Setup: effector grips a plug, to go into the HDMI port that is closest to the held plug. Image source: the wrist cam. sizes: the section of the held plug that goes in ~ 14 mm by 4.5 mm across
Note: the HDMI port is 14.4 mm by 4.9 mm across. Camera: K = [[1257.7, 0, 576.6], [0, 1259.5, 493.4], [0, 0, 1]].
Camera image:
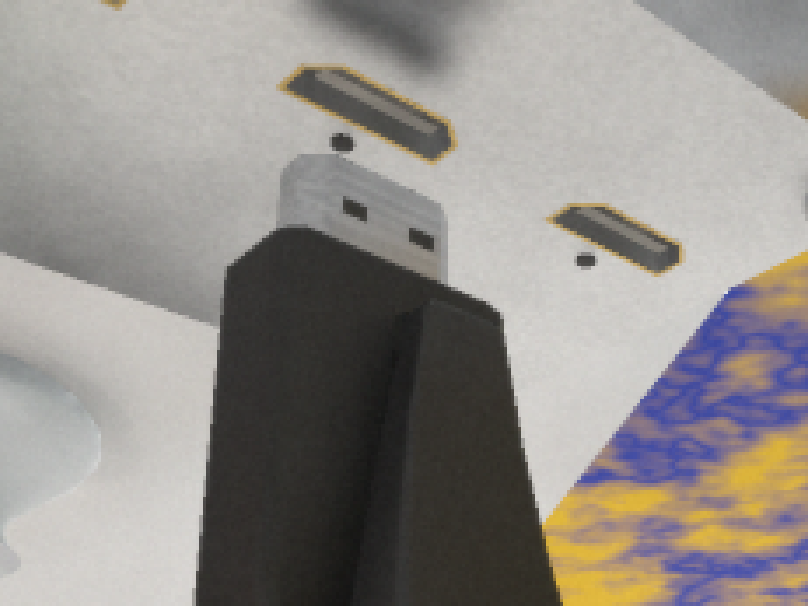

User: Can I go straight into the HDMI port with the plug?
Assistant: Yes. It's lined up and straight, so slide it straight in.
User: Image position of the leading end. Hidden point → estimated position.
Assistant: [374, 190]
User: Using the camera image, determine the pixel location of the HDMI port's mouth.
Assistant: [378, 111]
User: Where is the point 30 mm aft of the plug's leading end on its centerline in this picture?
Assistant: [356, 551]
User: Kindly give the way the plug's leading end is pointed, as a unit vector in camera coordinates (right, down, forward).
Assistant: [-0.02, -0.93, 0.36]
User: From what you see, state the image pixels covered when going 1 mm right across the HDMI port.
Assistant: 12.5
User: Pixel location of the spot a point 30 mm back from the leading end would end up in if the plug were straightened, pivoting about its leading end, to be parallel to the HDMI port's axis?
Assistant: [356, 551]
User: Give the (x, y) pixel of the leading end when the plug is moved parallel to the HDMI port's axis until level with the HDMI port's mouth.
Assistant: [378, 111]
